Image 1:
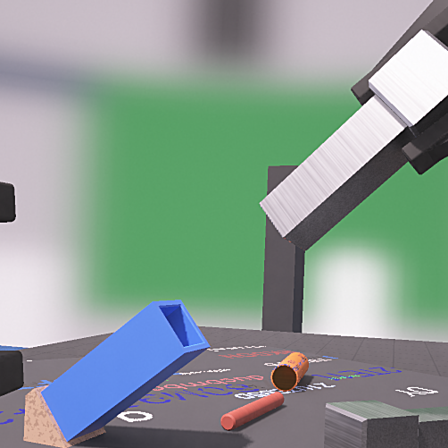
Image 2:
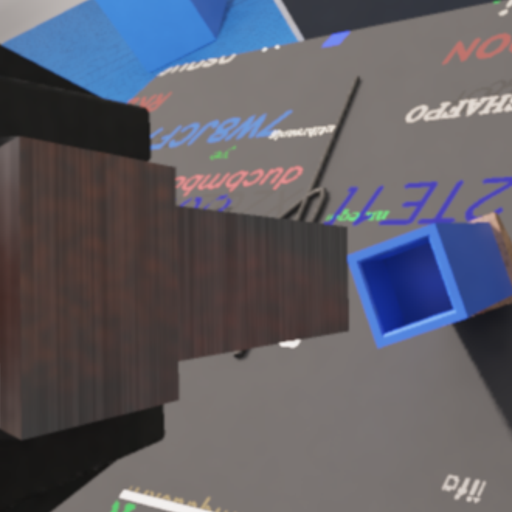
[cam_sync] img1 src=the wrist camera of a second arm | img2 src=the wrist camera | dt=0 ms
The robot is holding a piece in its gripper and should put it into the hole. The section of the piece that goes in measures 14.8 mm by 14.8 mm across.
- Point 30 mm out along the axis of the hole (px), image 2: (351, 300)
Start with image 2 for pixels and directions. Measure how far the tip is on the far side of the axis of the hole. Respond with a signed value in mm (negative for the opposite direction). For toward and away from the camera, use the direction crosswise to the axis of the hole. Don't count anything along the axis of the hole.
0.9
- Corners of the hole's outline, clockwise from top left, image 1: (159, 306), (181, 305), (204, 341), (184, 346)
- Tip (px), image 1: (282, 227)
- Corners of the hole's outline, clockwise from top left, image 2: (359, 262), (428, 237), (453, 310), (384, 334)
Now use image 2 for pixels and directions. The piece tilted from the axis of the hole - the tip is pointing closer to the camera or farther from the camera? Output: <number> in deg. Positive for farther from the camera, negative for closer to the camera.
-1
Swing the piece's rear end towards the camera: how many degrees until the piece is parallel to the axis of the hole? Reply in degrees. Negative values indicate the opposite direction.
1
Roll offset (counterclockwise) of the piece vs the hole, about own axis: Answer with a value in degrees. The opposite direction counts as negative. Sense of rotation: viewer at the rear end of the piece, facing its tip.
-18
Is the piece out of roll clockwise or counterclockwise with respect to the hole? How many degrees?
Clockwise, 18°
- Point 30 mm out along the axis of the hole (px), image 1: (252, 270)
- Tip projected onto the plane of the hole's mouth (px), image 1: (174, 312)
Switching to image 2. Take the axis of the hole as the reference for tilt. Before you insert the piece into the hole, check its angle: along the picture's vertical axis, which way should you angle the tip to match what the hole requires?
Up
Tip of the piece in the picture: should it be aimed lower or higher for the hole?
higher
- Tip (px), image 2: (301, 280)
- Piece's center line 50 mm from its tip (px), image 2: (48, 286)
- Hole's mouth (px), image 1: (182, 324)
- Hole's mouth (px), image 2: (405, 286)
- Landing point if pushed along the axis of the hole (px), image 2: (396, 263)
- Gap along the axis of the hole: 45.5 mm
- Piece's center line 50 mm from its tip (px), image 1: (413, 109)
